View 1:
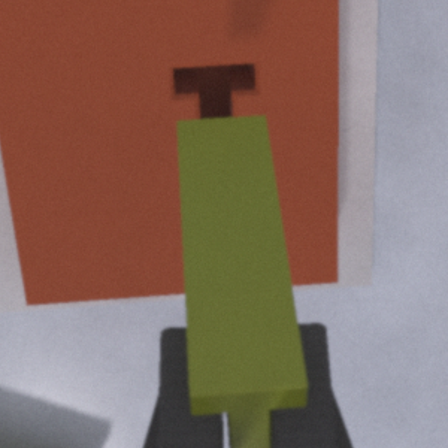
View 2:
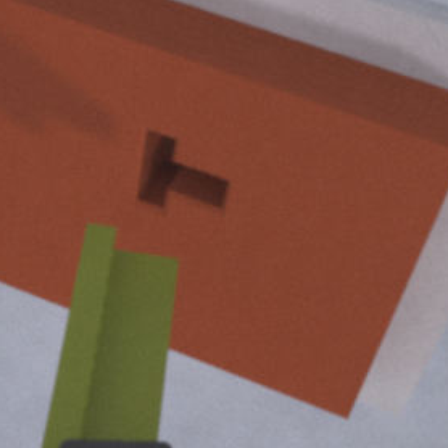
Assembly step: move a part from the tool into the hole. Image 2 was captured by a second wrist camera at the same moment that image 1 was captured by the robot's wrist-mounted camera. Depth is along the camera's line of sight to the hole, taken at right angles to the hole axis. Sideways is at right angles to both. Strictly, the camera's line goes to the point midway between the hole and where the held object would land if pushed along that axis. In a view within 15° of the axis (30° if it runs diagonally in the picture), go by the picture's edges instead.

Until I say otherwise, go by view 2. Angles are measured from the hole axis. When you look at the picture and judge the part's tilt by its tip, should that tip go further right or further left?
The tip should go further right.

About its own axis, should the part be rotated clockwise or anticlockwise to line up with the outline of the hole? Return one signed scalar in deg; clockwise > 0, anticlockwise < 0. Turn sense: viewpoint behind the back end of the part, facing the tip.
0

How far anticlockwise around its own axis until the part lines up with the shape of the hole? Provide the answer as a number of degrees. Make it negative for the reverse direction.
0
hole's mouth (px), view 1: [216, 105]
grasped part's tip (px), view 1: [222, 151]
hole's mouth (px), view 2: [181, 182]
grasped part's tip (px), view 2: [130, 263]
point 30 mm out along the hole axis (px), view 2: [109, 296]
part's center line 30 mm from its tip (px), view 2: [106, 415]
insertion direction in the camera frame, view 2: [0.40, -0.67, 0.63]
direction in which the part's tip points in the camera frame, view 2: [0.12, -0.75, 0.66]
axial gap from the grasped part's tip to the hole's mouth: 2.20 cm
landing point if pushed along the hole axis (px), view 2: [181, 182]
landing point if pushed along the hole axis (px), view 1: [216, 105]
